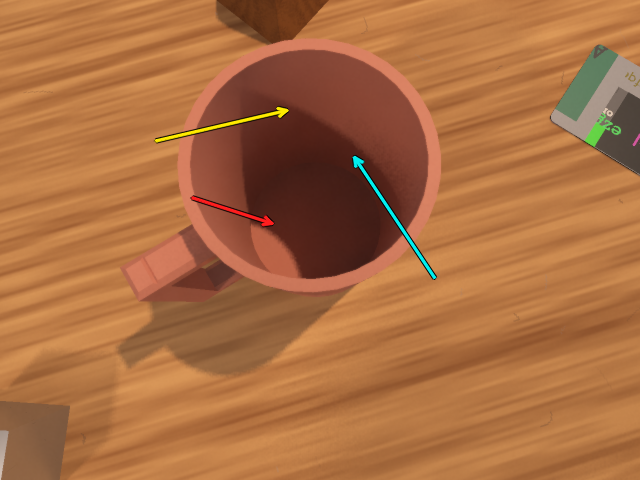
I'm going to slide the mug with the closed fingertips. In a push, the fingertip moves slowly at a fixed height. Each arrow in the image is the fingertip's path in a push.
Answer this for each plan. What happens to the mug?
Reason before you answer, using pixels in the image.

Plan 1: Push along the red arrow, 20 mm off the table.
Center of mass: (300, 214)
Path: (192, 197) to (271, 223)
Looking along the push, its line passes 4 mm right of the center of mass.
That leaves almost no lever to turn it.
Answer: It slides along with almost no turn.
